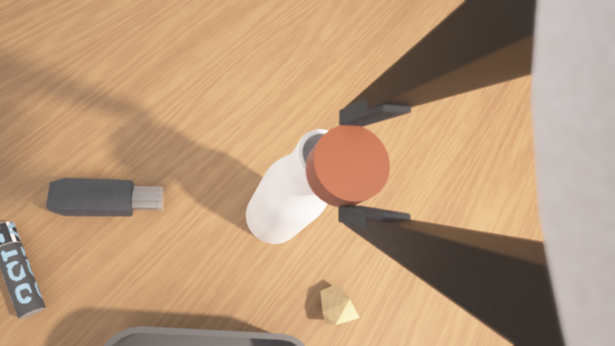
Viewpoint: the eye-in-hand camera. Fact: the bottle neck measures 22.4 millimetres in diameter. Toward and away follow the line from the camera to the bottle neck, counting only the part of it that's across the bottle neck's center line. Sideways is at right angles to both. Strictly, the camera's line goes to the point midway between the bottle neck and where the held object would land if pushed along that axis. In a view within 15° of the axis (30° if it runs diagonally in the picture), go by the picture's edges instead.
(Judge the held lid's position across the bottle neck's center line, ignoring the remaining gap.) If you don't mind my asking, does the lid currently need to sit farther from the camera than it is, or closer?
farther

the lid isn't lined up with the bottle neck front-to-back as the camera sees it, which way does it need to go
back, away from the camera

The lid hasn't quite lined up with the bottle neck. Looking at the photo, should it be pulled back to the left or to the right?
It should be pulled back to the left.

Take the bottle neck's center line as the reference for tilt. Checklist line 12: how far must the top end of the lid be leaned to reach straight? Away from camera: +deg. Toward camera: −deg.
9°

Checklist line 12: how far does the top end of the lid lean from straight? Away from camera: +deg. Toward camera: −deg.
-9°
